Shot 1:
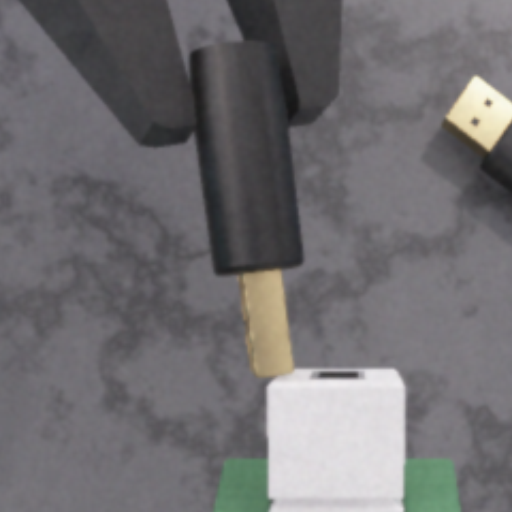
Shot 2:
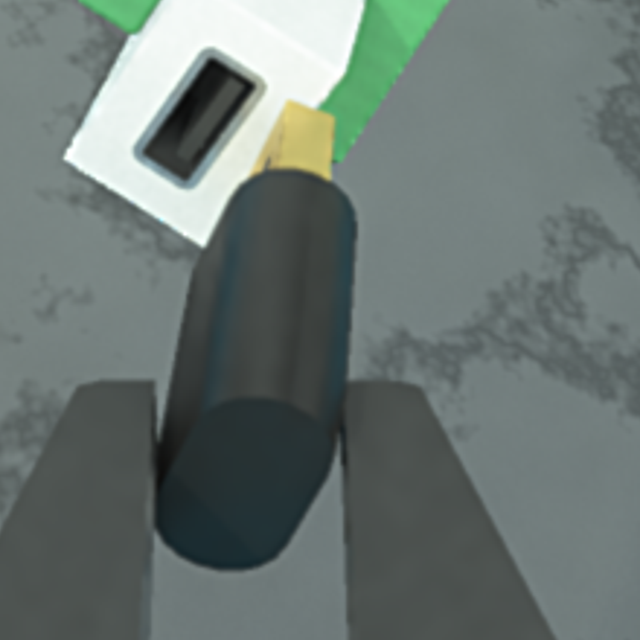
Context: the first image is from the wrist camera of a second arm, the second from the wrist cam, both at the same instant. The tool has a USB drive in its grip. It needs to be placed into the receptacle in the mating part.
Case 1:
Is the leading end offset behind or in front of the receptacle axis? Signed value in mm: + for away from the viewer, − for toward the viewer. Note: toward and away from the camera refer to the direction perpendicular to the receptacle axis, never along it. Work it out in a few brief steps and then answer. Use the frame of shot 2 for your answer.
Shot 2: leading end at [284, 159], receptacle at [198, 119]
Shot 1: leading end at [271, 373], receptacle at [337, 375]
Let g be the gap along the axis, d the offset away from shot 2's camera, and s the offset to the right in shot 2
s ≈ 8.1 mm
In shot 2 it looks 0.1 mm out along the axis: 0.57 g + 0.82 d - 0.04 s = 0.1
In shot 1 it looks 0.3 mm out along the axis: 1.0 g + 0.07 d - 0.02 s = 0.3
Solving: g = 0.4 mm, d = 0.2 mm
=> 0.2
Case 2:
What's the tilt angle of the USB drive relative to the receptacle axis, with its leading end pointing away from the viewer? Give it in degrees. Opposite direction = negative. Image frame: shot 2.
-1
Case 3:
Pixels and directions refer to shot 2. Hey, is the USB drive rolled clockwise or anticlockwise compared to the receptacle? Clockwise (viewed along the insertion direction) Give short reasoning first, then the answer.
Across its leading end, its midline runs from [260, 149] to [309, 168]
Matched to the receptacle, that would run from [262, 146] to [307, 171]
So it's rolled about 9° anticlockwise
=> Anticlockwise
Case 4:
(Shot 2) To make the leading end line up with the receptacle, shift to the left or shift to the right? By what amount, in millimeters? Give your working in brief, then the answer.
Leading end at [284, 159], receptacle at [198, 119]
Gap along the axis ≈ 0.4 mm
Pushed straight in, it lands at [285, 156]
Its miss has a component of 94.7 px to the right
Scale that way ≈ 11.77 px/mm
Offset = 94.7 / 11.77 = 8.0 mm
=> 8.0 mm left
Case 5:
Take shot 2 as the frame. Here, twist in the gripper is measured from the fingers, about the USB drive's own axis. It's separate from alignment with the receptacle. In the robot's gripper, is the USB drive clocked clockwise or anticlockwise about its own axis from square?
Clockwise
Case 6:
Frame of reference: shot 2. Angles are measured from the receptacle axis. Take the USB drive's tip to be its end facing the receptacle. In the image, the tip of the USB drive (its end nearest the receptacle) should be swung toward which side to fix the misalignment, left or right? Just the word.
right
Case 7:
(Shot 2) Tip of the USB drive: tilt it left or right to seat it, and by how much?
Right by 6°
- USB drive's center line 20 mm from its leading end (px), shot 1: [249, 200]
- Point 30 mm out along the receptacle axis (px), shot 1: [336, 114]
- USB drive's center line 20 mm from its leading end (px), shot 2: [263, 322]
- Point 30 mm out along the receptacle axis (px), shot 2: [100, 349]
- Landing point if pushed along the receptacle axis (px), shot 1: [271, 376]
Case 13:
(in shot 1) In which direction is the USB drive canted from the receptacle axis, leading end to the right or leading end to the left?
Right
